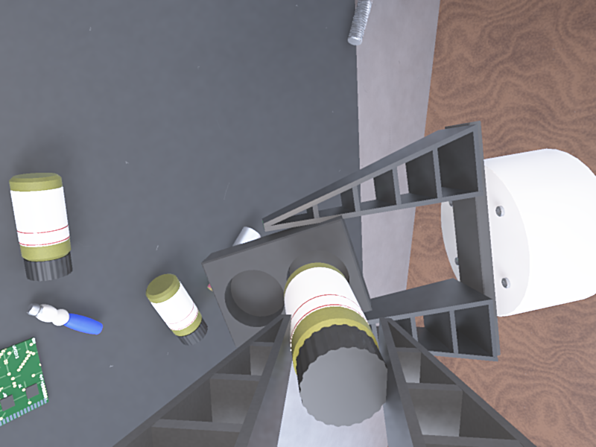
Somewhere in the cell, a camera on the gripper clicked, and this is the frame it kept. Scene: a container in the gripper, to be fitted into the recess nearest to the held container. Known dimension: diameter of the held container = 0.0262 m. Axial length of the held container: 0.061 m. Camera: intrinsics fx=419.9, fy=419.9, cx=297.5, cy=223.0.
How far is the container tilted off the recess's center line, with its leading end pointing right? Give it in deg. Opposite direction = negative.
-11
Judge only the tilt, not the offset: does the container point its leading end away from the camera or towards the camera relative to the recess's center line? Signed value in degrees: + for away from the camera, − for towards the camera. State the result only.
-1
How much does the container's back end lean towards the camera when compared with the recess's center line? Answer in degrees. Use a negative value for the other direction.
-1
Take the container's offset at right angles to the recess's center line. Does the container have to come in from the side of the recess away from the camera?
No
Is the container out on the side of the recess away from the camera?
No
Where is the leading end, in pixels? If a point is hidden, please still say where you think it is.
(315, 290)
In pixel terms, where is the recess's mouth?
(317, 280)
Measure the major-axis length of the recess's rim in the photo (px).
63 px
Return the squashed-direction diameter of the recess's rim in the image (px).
59 px
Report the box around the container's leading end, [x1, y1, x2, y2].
[288, 265, 342, 315]
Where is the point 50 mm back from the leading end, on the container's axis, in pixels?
(338, 363)
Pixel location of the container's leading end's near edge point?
(319, 265)
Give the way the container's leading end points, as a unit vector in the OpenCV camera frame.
[-0.09, -0.27, 0.96]
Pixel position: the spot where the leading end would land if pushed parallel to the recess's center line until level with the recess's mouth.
(317, 275)
